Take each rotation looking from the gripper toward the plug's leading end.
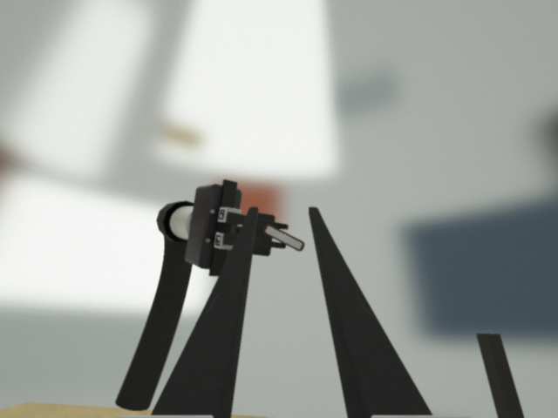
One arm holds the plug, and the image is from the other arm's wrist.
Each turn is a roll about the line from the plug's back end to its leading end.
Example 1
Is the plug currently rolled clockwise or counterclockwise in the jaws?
Counterclockwise
